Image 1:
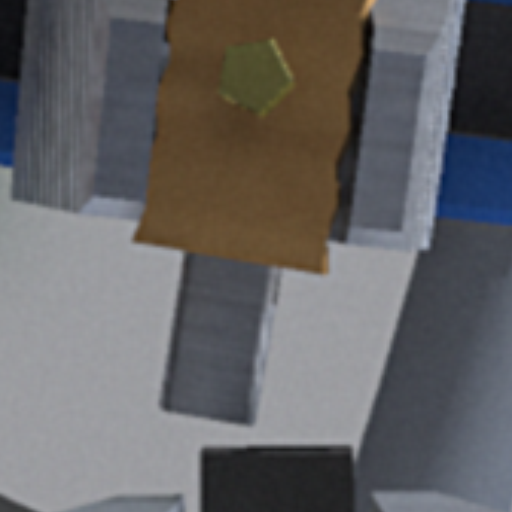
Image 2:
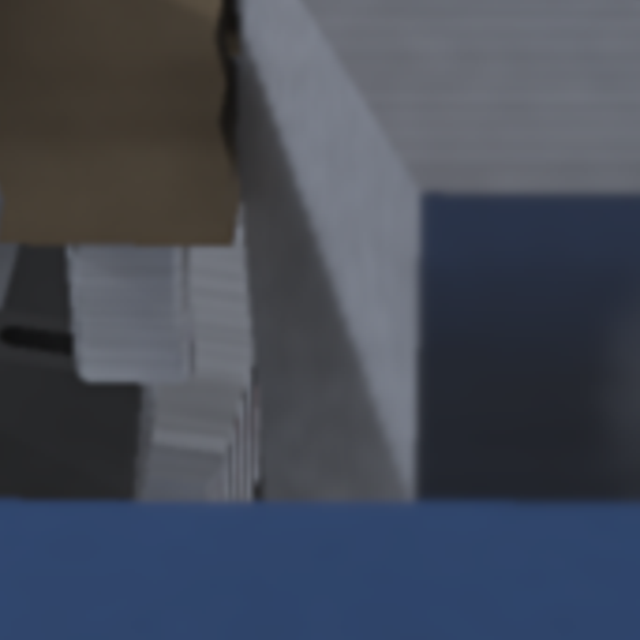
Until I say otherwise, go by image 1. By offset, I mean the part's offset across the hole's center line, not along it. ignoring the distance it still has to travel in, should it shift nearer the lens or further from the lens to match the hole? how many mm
nearer the lens, 5.1 mm

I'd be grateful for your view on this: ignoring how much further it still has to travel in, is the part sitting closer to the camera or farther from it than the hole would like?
farther

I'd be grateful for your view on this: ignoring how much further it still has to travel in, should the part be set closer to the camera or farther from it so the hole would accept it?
closer

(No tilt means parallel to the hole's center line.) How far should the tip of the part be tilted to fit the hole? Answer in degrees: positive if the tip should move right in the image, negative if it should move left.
+10°

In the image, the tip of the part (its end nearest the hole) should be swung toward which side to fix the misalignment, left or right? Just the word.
right

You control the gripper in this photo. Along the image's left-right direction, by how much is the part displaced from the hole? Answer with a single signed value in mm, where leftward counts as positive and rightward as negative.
+5.2 mm

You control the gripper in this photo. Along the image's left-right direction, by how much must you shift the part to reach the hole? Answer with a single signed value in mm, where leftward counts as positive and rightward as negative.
-5.2 mm

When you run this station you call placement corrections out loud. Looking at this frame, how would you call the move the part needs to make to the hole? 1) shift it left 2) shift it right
2
